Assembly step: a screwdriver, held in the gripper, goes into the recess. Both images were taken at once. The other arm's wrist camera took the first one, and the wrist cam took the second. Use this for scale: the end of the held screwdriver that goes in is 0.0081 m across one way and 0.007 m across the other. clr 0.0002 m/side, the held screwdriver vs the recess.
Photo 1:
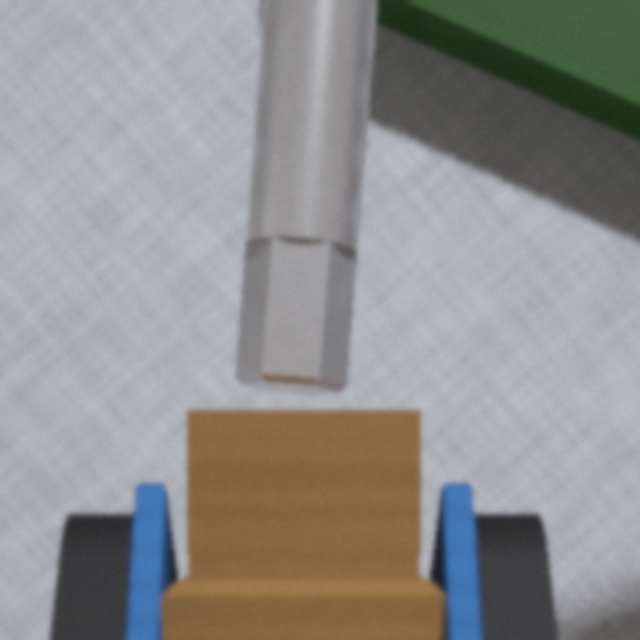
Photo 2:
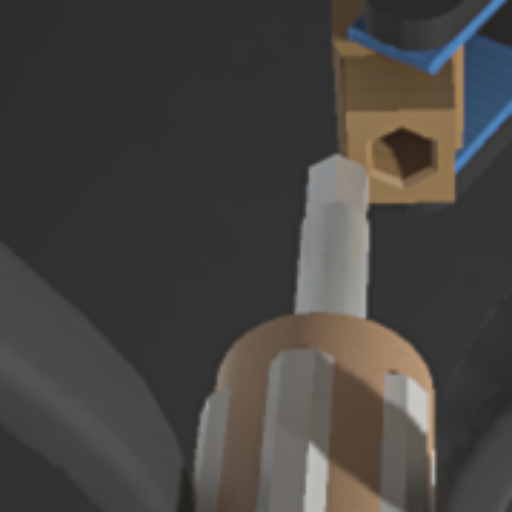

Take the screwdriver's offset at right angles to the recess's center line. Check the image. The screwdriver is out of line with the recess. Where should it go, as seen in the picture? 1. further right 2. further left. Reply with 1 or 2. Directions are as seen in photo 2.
1

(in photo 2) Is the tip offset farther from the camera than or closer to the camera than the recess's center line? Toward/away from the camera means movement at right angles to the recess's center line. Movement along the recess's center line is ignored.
Farther

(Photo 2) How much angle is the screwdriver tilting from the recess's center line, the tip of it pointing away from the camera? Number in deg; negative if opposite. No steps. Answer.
4

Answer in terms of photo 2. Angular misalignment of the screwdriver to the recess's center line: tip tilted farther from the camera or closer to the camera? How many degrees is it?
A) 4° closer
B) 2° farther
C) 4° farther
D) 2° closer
C

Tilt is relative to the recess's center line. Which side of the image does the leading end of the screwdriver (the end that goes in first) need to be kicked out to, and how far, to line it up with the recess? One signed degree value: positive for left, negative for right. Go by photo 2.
2°
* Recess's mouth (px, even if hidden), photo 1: (303, 415)
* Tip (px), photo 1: (290, 388)
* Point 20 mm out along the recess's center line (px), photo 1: (303, 109)
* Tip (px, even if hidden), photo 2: (338, 178)
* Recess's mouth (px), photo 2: (401, 157)
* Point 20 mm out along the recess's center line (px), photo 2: (406, 271)
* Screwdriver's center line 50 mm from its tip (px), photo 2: (320, 468)
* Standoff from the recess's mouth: 2.4 mm
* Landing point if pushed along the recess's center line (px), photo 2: (338, 165)
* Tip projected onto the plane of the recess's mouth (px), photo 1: (290, 421)
